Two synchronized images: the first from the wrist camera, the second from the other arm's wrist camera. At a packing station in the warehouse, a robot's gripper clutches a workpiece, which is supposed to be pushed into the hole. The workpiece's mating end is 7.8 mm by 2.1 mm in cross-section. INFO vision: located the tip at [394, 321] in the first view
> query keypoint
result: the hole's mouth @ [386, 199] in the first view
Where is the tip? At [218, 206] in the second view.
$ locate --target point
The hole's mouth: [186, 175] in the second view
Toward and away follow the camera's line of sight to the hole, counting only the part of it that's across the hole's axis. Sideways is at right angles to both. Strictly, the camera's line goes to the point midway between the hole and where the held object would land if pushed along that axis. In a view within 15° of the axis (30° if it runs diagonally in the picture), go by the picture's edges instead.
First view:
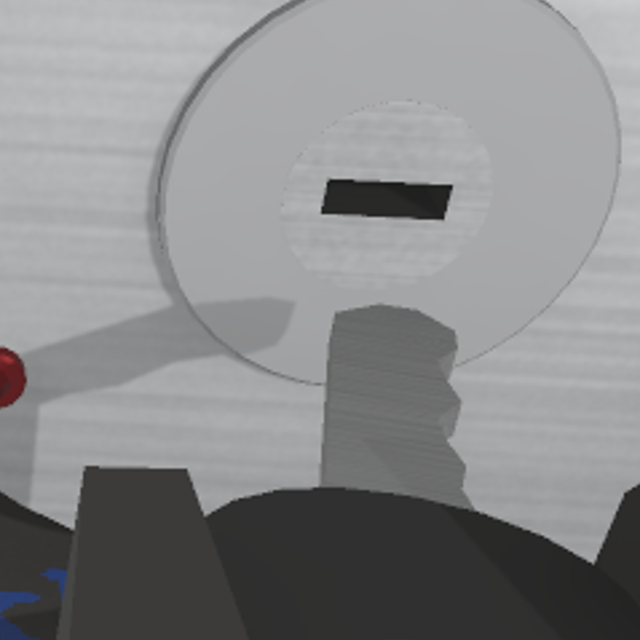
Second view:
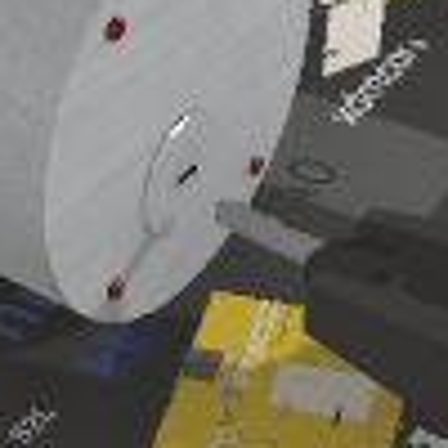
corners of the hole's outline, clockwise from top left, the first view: [327, 178], [453, 185], [443, 220], [320, 213]
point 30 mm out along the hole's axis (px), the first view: [503, 444]
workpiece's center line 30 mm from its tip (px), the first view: [402, 528]
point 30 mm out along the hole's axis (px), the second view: [304, 224]
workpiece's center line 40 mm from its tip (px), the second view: [356, 272]
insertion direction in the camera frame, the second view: [-0.86, -0.32, 0.39]
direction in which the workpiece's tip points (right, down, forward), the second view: [-0.73, -0.29, 0.62]
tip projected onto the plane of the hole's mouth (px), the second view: [185, 192]
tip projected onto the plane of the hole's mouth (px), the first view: [367, 258]

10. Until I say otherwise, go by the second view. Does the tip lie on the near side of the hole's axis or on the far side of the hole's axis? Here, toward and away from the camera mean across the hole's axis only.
far side

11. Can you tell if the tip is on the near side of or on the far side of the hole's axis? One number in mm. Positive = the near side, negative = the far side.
-2.7

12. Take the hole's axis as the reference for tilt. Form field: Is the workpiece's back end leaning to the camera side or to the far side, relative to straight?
The back end leans 15° to the camera side.

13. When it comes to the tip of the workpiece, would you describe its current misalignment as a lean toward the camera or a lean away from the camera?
Away

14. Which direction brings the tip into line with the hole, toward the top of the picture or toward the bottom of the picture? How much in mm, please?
up, 3.5 mm

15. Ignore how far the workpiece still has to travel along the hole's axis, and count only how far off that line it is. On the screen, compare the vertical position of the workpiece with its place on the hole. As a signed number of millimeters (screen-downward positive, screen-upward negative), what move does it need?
-3.5 mm
